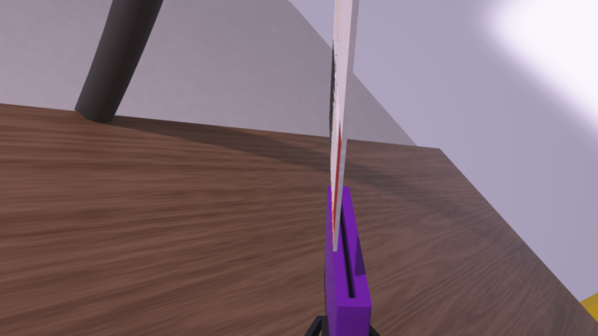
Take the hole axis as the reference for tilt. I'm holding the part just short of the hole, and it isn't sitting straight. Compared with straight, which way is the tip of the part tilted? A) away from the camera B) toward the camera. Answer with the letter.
A

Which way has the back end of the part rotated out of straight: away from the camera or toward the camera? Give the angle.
Toward the camera, 17°

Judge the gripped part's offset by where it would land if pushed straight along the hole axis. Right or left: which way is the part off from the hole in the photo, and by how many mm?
Left, 4.4 mm

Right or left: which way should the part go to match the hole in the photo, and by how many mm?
Right, 4.4 mm
